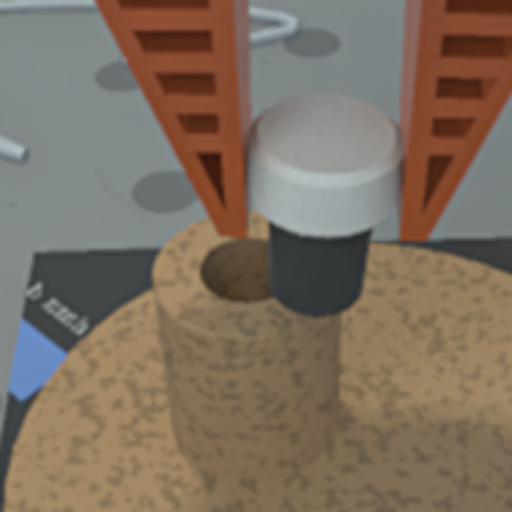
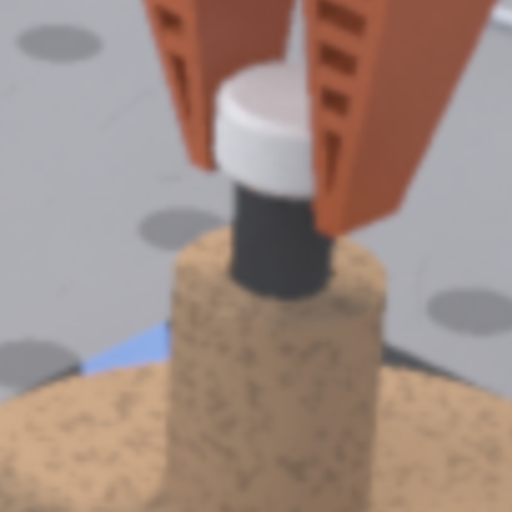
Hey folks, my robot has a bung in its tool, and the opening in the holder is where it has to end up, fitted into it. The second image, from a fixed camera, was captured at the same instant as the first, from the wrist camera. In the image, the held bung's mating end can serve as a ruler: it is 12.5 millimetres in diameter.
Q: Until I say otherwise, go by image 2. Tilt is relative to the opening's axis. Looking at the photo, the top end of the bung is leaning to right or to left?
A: right
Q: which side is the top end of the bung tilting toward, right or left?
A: right
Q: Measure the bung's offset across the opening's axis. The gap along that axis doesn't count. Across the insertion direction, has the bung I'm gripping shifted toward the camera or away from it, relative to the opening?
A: It has shifted toward the camera.
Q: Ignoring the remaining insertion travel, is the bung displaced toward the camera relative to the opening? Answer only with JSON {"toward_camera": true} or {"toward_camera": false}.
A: {"toward_camera": true}
